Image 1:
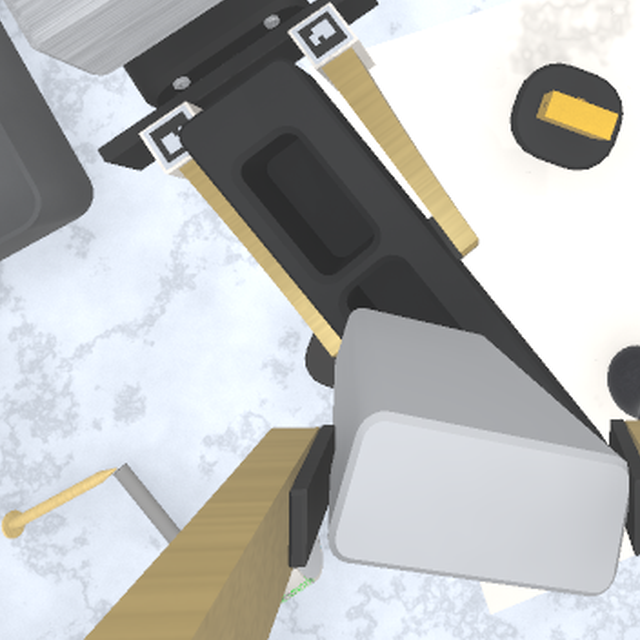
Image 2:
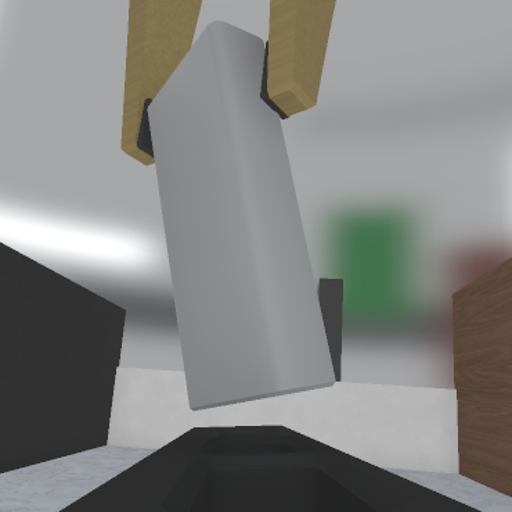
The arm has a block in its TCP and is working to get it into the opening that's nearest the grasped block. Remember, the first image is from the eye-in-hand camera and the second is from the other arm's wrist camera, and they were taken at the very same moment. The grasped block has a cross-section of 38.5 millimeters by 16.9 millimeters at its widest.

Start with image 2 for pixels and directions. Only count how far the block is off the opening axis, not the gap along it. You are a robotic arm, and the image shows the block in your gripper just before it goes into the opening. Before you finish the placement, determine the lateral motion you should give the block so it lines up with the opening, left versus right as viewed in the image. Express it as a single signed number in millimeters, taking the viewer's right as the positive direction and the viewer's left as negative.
-1.0 mm
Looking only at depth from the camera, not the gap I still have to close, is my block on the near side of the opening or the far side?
It's on the far side.
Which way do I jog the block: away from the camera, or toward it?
toward
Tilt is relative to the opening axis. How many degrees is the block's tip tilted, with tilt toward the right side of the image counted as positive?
9°
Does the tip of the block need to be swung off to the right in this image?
No.
